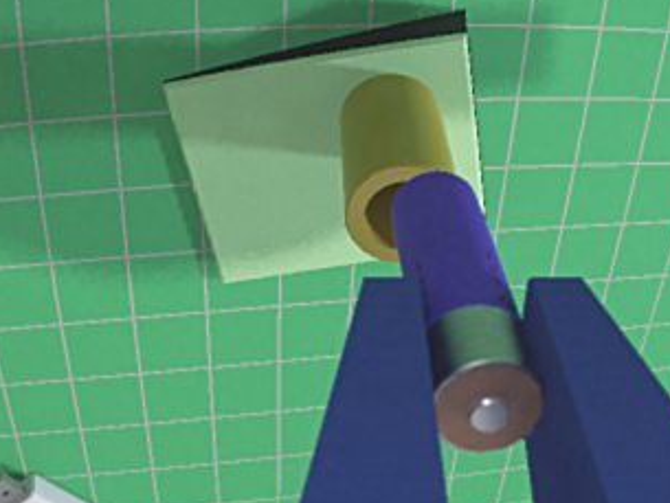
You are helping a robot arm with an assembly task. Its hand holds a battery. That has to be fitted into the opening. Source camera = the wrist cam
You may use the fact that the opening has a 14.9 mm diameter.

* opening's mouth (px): [405, 216]
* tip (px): [434, 209]
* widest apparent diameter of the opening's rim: 82 px
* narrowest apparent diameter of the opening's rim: 68 px
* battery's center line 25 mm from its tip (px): [457, 293]
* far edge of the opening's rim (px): [410, 249]
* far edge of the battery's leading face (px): [440, 246]
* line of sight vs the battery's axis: 29°
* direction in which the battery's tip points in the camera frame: [-0.04, -0.57, 0.82]
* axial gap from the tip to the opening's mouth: 0.0134 m
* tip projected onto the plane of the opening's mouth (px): [426, 167]
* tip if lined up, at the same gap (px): [411, 260]
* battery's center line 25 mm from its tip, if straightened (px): [453, 308]

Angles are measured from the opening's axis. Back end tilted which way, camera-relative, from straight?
Toward the camera.

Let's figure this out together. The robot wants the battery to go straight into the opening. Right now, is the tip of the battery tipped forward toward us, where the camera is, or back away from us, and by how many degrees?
Back away from us, 5 degrees.

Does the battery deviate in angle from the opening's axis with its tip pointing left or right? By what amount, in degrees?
2° left

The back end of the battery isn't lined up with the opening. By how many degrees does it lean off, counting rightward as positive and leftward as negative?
+2°

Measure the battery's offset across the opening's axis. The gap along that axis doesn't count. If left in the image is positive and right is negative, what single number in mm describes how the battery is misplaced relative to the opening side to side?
-5.2 mm

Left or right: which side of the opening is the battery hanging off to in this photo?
right

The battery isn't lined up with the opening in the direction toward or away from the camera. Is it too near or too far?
Too near
